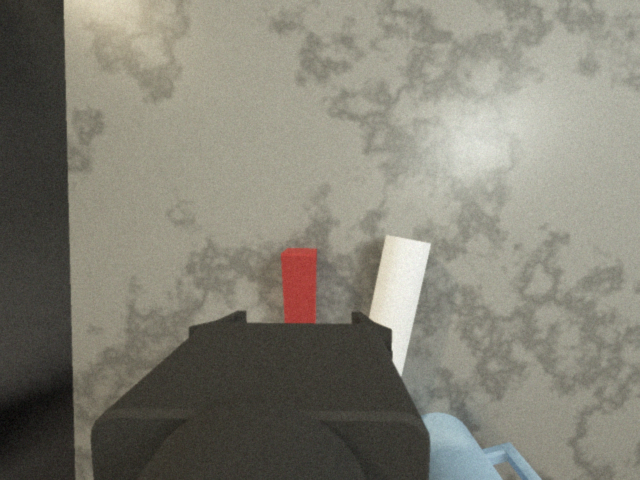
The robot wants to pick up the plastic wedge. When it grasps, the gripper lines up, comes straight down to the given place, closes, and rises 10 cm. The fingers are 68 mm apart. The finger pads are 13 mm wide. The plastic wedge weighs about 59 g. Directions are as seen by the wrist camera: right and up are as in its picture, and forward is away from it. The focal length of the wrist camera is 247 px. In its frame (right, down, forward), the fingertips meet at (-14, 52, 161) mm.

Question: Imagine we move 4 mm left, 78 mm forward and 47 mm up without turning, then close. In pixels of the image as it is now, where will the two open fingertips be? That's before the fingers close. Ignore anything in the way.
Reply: (266, 244) and (336, 245)

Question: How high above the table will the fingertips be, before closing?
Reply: 2 mm

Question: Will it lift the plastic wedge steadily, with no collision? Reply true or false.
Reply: true
